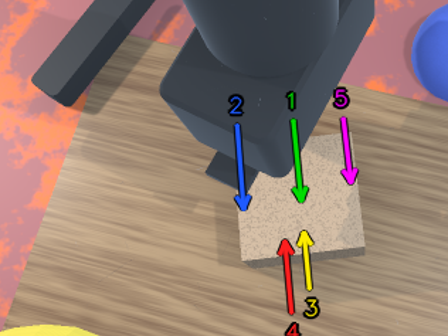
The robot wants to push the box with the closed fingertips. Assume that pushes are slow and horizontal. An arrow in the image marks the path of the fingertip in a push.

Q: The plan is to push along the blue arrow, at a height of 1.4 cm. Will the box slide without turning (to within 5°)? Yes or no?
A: No
